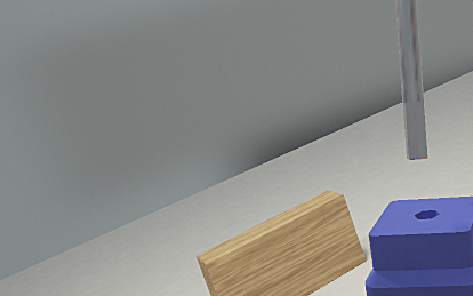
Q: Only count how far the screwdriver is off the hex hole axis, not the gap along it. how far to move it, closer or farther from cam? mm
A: closer, 8.0 mm
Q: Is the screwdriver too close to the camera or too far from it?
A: Too far
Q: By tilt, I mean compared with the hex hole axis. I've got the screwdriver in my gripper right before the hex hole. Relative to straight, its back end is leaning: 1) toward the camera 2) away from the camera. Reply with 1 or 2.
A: 2
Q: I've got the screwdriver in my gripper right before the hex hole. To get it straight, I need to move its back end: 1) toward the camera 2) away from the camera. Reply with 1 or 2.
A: 1
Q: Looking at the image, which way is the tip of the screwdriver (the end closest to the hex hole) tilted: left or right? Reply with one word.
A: left
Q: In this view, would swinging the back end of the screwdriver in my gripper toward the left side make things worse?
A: No
